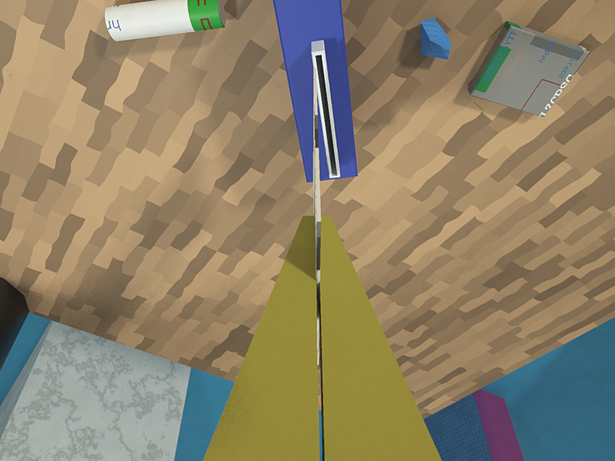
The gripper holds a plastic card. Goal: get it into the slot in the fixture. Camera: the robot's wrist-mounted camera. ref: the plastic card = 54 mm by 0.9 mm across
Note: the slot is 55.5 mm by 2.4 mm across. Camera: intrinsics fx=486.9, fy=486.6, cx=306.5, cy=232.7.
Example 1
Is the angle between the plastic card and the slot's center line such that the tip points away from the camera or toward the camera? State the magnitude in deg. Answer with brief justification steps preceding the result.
If it were straight, the plastic card would be seen about 32° from end-on
It's seen about 29° from end-on
Its tail end leans 32 - 29 = 3° toward the camera, so its tip points away from the camera
So: Away, 3°
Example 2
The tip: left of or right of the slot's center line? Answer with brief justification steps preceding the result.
Tip at (314, 135), slot at (327, 121)
Gap along the axis ≈ 10.2 mm
Pushed straight in, it lands at (314, 121)
Its miss has a component of 13.3 px left
Scale that way ≈ 2.47 px/mm
Offset = 13.3 / 2.47 = 5.4 mm
So: Left
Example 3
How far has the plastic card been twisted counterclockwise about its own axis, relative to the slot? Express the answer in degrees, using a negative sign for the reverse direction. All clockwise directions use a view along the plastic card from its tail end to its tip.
-8
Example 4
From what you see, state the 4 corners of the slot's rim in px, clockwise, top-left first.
(315, 55), (321, 54), (337, 175), (332, 176)
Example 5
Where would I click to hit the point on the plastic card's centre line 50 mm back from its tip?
(316, 215)
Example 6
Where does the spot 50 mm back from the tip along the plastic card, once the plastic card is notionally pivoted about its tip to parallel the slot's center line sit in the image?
(317, 221)
